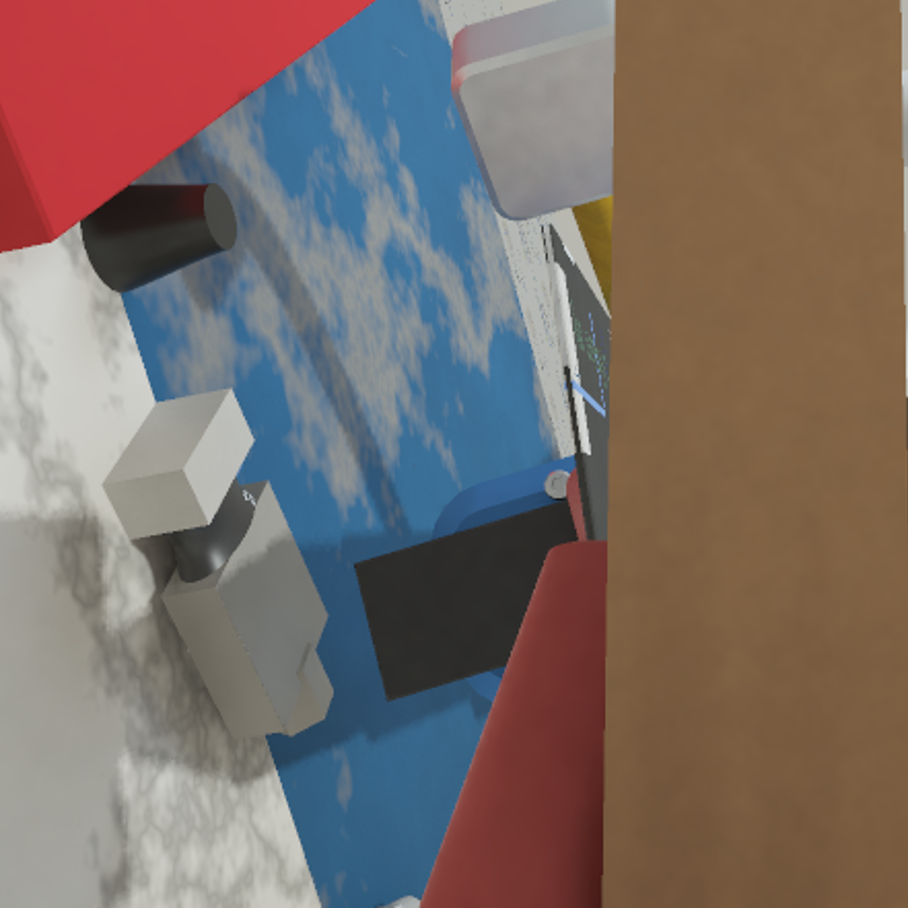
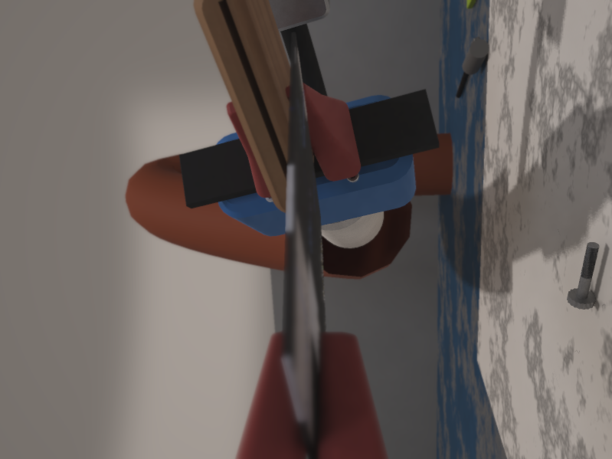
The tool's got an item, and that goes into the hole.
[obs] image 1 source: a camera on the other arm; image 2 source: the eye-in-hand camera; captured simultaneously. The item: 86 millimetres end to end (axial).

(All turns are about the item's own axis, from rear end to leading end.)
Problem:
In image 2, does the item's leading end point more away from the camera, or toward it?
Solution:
away

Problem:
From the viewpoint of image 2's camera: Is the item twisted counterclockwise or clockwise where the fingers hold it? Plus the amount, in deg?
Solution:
7° counterclockwise

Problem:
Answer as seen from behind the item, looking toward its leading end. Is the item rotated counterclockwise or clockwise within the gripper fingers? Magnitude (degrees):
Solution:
7° counterclockwise
